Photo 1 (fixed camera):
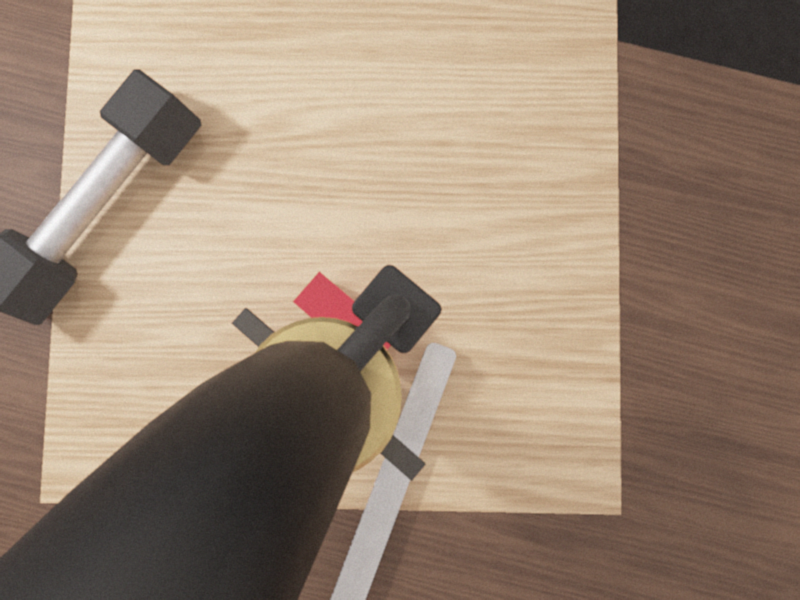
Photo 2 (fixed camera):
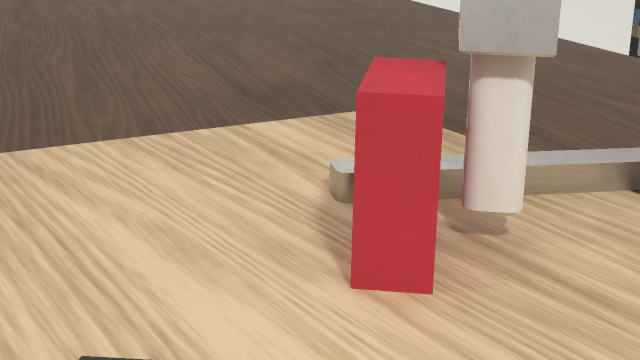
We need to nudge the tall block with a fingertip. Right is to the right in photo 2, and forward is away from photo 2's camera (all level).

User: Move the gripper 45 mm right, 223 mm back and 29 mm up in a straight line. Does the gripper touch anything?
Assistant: Yes
